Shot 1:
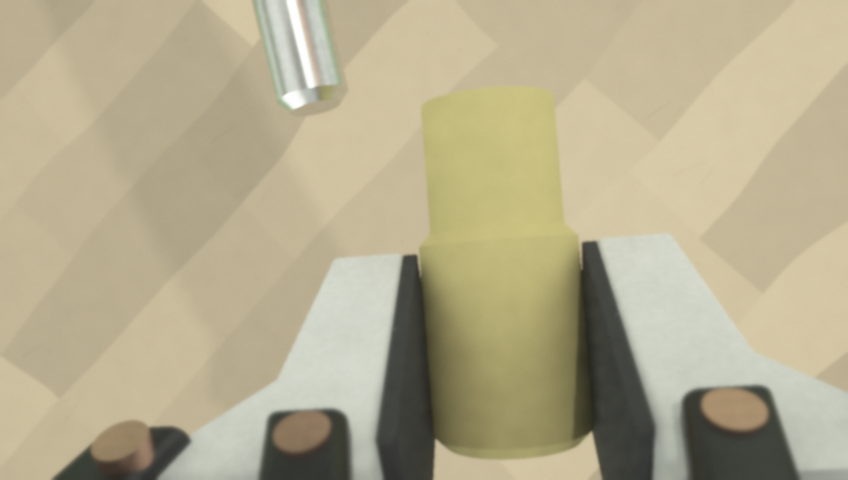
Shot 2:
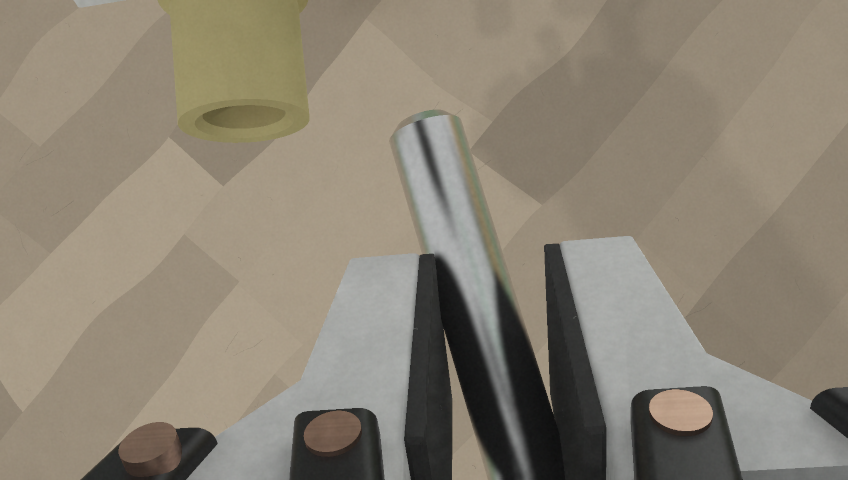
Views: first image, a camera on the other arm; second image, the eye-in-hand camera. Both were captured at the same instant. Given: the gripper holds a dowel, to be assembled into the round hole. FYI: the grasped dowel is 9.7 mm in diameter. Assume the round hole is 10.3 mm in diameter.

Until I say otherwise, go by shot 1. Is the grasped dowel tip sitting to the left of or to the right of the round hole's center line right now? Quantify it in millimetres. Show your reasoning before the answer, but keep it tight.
Leading end at [315, 108], round hole at [486, 103]
Gap along the axis ≈ 2.2 mm
Pushed straight in, it lands at [316, 124]
Its miss has a component of 171.5 px left
Scale that way ≈ 7.92 px/mm
Offset = 171.5 / 7.92 = 21.7 mm
=> left, 21.7 mm
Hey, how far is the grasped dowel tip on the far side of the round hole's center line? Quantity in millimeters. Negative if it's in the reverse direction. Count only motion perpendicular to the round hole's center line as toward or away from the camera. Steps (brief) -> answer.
Shot 1: leading end at [315, 108], round hole at [486, 103]
Shot 2: leading end at [422, 121], round hole at [245, 122]
Let g be the gap along the axis, d the offset away from shot 1's camera, and s the offset to the right in shot 1
s ≈ -21.7 mm
In shot 1 it looks 1.4 mm out along the axis: 0.98 g - 0.21 d - 0.03 s = 1.4
In shot 2 it looks 0.8 mm out along the axis: 0.94 g + 0.3 d + 0.14 s = 0.8
Solving: g = 2.1 mm, d = 6.2 mm
=> 6.2
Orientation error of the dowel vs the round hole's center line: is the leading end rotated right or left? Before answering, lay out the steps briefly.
Leading end at [315, 108]
10 mm back along its center line: [297, 34]
If it were straight, that would be at [309, 32]
The difference has a component of 12.3 px left
At about 7.67 px/mm, that's 12.3 / 7.67 = 1.6 mm
Its tail end leans asin(1.6 / 10) = 9° that way, so its leading end points right
=> right
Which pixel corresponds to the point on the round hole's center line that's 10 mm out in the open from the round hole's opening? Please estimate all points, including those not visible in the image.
[480, 22]
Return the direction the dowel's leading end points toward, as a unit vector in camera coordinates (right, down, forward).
[0.23, 0.97, -0.04]
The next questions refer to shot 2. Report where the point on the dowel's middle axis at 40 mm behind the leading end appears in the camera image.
[515, 428]
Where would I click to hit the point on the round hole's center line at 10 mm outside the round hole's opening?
[251, 198]
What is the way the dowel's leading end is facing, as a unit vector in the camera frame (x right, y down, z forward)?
[-0.28, -0.94, 0.18]
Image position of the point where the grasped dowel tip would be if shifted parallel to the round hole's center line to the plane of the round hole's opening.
[420, 105]
